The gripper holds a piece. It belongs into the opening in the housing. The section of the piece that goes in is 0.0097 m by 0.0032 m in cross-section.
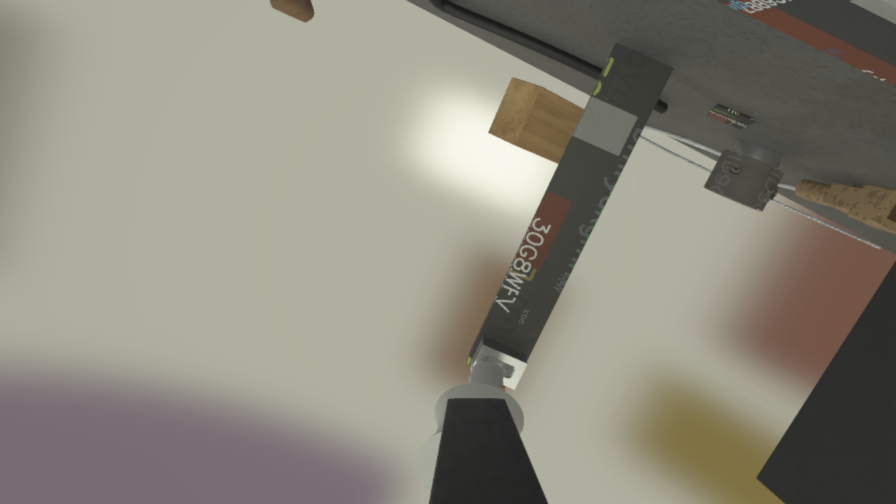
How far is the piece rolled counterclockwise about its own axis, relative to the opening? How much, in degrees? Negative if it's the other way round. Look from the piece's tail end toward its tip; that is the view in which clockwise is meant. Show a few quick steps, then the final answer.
Across its tip, its midline runs from (476, 364) to (501, 367)
Matched to the opening, that would run from (477, 360) to (500, 371)
So it's rolled about 19° counterclockwise
=> 19

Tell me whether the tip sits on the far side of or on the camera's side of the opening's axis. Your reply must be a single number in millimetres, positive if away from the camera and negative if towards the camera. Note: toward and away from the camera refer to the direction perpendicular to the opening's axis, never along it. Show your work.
Tip at (489, 366), opening at (498, 367)
Gap along the axis ≈ 2.7 mm
Pushed straight in, it lands at (489, 363)
Its miss has a component of 4.2 px towards the camera
Scale that way ≈ 2.54 px/mm
Offset = 4.2 / 2.54 = 1.7 mm
=> -1.7

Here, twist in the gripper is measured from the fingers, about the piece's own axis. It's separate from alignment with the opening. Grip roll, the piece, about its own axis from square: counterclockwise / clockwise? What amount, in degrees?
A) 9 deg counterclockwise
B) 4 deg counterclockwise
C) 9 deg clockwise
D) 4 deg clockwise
D

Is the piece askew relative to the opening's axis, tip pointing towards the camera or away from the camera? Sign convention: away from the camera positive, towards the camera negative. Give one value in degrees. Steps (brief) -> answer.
Tip at (489, 366)
20 mm back along its center line: (484, 388)
If it were straight, that would be at (488, 390)
The difference has a component of 2.2 px towards the camera
At about 2.8 px/mm, that's 2.2 / 2.8 = 0.8 mm
Its tail end leans asin(0.8 / 20) = 2° that way, so its tip points away from the camera
=> 2

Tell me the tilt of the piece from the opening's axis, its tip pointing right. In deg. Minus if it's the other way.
4

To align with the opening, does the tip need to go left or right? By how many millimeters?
right, 3.5 mm
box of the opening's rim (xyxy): [483, 357, 513, 377]
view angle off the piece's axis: 22 deg
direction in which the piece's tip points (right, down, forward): [0.14, -0.18, 0.97]
